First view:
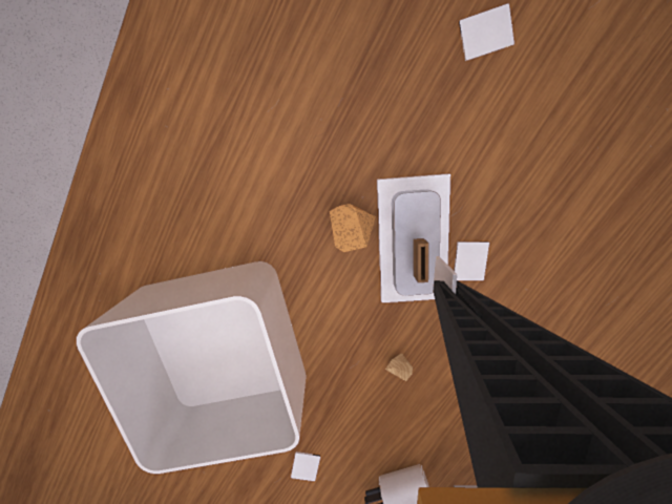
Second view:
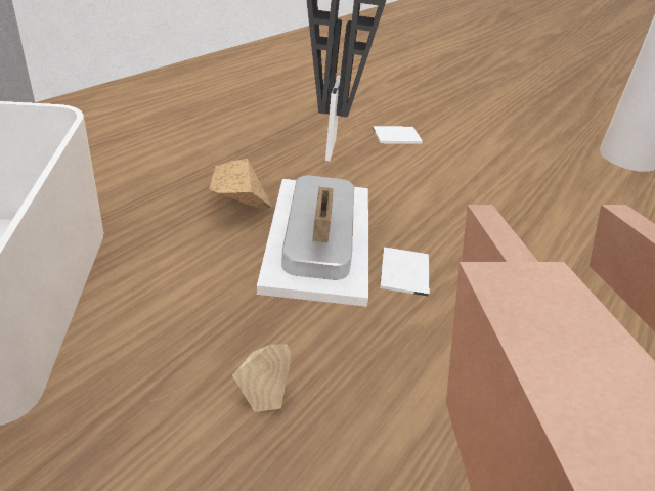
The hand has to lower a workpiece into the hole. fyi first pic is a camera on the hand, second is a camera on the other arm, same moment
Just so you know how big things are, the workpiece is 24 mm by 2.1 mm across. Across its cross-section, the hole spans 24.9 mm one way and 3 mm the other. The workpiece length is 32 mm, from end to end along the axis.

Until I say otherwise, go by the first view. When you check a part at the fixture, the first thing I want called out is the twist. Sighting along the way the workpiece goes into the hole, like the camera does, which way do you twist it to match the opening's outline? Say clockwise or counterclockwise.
counterclockwise

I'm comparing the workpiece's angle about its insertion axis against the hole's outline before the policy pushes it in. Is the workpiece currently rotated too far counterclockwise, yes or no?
No.

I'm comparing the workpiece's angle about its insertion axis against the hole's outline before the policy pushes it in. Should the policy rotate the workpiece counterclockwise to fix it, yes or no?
Yes.

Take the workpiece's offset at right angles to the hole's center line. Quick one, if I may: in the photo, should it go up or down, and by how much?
Down, 2.8 mm
